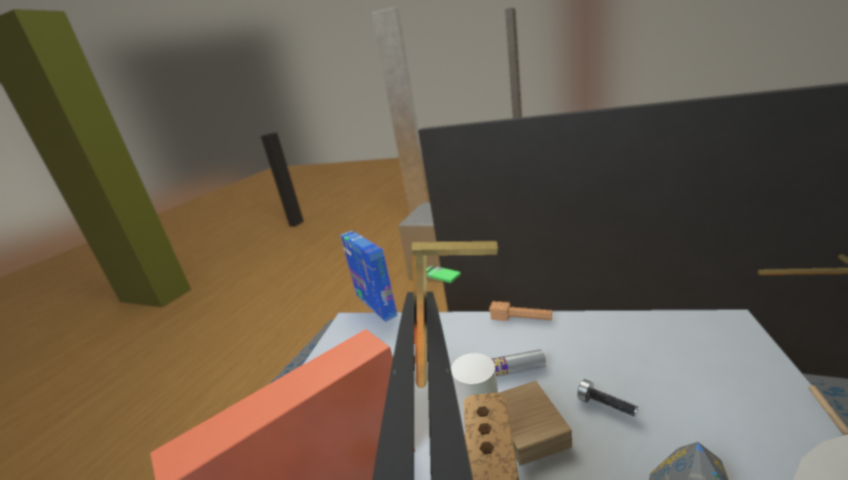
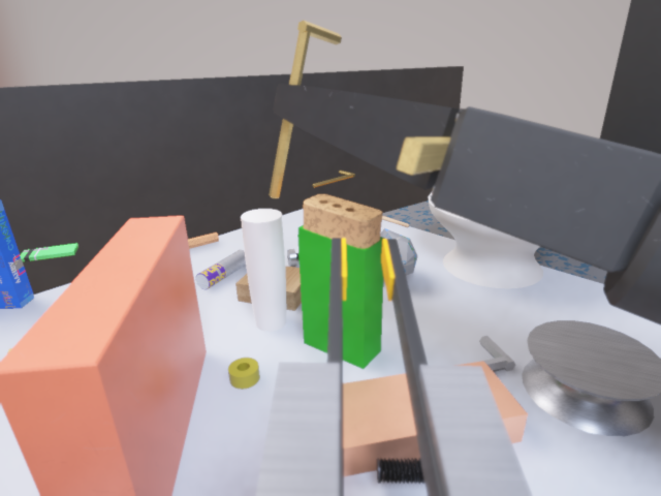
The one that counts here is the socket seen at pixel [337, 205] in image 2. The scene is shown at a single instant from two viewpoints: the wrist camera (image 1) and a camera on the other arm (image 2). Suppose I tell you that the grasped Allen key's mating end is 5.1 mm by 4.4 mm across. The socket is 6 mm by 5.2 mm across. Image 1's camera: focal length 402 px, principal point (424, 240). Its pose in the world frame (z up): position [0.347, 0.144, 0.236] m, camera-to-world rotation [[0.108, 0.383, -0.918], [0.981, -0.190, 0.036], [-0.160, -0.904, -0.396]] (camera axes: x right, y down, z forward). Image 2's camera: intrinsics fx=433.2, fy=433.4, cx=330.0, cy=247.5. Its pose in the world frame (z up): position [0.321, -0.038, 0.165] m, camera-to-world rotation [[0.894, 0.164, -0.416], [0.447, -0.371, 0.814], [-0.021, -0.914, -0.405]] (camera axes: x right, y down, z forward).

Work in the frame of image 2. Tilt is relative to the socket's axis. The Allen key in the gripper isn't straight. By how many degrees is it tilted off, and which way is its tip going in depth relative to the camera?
3.7°, tip toward the camera
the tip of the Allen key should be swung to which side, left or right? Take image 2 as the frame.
right
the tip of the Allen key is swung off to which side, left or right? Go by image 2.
left
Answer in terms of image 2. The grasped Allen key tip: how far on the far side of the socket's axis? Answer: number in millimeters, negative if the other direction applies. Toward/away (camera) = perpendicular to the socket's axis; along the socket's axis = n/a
-8.5
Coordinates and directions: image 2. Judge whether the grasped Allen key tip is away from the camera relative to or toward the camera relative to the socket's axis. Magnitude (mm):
Toward, 8.5 mm
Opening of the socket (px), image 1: (484, 428)
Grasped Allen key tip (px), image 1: (421, 384)
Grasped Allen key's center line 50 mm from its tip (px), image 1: (420, 306)
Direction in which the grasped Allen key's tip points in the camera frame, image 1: [0.00, 0.82, 0.57]
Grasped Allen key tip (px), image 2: (273, 196)
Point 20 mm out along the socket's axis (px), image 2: (339, 169)
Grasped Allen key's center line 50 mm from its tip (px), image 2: (293, 94)
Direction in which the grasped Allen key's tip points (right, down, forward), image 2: [-0.23, 0.90, 0.37]
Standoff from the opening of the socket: 7.0 mm
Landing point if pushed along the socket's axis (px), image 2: (274, 209)
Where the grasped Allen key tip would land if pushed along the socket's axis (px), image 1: (423, 394)
